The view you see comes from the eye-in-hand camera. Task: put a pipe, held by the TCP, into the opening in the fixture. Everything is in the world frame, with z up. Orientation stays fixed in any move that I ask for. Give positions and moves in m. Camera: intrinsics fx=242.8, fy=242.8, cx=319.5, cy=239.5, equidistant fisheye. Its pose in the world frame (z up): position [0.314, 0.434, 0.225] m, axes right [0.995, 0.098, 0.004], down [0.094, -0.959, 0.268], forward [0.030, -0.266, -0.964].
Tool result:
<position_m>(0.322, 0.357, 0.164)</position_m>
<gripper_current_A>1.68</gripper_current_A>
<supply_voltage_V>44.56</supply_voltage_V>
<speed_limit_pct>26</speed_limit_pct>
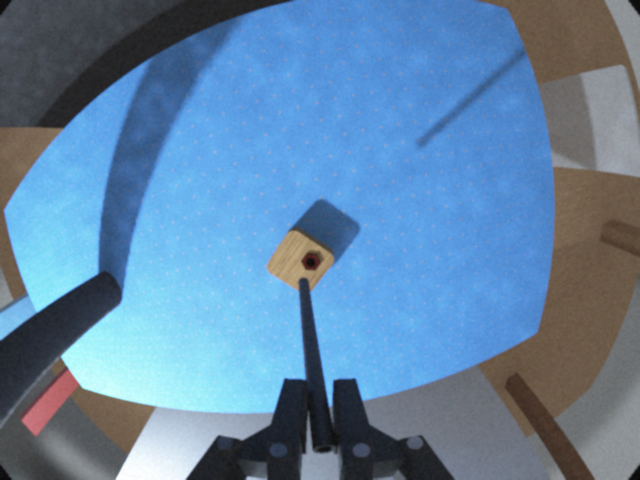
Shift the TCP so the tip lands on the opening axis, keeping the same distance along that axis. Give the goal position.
(0.326, 0.355, 0.164)

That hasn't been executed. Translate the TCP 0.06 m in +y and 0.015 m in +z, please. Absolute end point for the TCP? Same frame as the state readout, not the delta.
(0.322, 0.417, 0.179)
